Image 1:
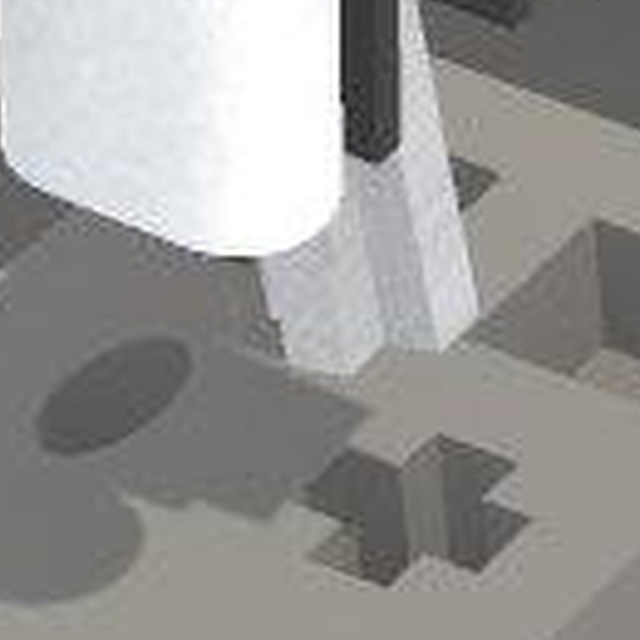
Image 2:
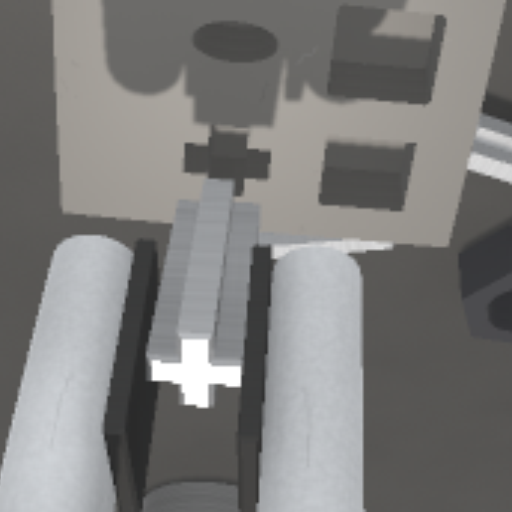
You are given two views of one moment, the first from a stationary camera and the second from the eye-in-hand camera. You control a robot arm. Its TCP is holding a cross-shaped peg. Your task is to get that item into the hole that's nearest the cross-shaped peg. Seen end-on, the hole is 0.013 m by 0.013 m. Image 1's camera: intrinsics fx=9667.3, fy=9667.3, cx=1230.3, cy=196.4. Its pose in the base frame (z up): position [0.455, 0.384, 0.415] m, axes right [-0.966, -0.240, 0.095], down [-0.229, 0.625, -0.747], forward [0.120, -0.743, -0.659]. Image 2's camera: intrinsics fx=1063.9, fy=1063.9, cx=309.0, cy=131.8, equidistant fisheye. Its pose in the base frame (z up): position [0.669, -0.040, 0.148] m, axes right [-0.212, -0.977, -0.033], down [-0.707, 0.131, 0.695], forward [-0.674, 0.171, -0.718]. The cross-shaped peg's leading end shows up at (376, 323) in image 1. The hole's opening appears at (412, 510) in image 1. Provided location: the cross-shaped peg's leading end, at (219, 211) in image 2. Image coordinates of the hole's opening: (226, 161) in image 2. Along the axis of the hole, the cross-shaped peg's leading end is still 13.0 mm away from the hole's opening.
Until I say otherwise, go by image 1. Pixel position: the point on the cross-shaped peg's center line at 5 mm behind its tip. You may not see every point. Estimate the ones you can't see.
(360, 249)

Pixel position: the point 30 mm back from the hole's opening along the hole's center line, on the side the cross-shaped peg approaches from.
(370, 84)

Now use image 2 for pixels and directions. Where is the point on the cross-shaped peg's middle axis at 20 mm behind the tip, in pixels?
(206, 300)

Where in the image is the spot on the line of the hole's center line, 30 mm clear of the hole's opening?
(208, 303)

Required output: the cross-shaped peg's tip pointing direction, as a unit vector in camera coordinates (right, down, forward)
[0.01, -0.49, 0.87]

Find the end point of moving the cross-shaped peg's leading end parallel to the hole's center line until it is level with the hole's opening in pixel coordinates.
(226, 155)

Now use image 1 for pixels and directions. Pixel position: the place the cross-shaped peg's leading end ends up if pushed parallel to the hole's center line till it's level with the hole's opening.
(394, 503)

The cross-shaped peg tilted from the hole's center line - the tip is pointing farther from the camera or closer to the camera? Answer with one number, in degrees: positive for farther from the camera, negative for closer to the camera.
-4

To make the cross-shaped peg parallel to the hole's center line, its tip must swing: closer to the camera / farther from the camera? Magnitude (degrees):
4° farther

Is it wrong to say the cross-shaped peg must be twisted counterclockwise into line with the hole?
Yes

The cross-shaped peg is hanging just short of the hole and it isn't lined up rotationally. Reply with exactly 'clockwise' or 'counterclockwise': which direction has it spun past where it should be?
counterclockwise

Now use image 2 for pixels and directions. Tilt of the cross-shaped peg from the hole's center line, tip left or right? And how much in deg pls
1° right
